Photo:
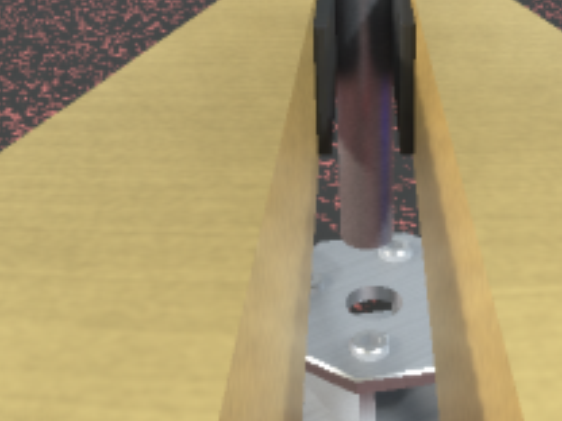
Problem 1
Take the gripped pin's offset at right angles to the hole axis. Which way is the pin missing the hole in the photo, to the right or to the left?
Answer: It's missing it to the left.
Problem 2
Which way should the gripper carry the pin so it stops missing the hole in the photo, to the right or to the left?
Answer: It should carry it to the right.
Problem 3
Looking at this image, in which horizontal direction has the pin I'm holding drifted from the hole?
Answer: To the left.
